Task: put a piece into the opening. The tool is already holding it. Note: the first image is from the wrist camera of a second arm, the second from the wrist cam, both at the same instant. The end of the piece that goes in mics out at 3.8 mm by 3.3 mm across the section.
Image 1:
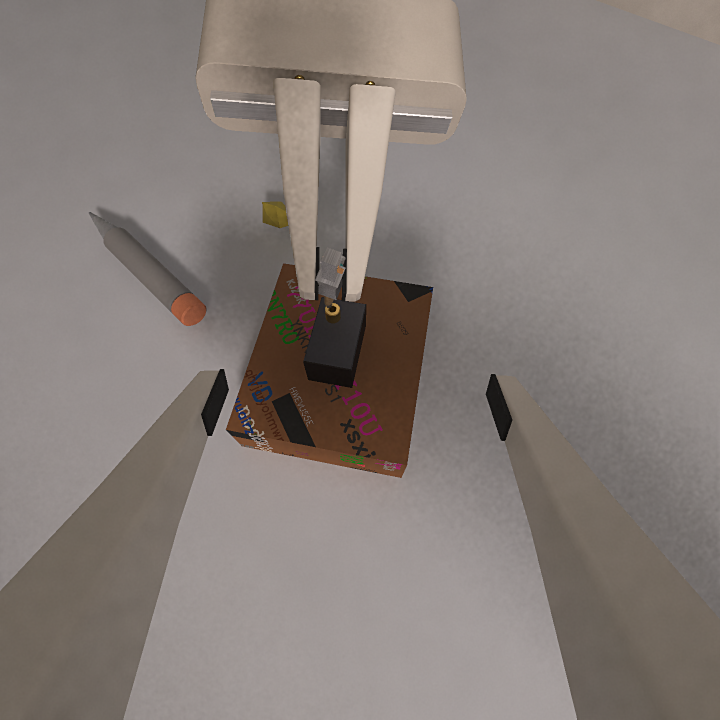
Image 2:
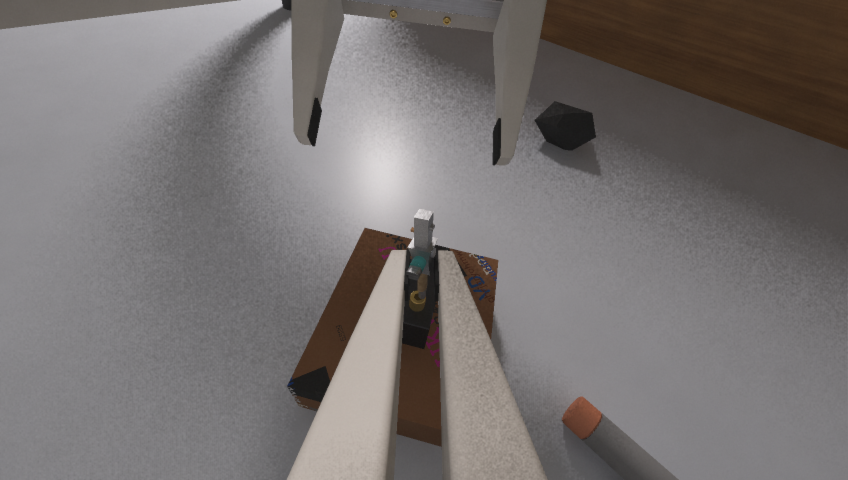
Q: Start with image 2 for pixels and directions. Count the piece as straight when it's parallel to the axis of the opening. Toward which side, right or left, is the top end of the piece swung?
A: left
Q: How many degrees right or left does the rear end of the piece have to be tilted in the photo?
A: 7° right.
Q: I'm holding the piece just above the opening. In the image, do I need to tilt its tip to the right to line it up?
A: No
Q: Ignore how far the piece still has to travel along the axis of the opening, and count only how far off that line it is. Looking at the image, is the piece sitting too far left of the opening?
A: No
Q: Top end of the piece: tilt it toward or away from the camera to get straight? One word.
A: toward
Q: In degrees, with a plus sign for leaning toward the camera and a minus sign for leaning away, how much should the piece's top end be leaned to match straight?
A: +9°
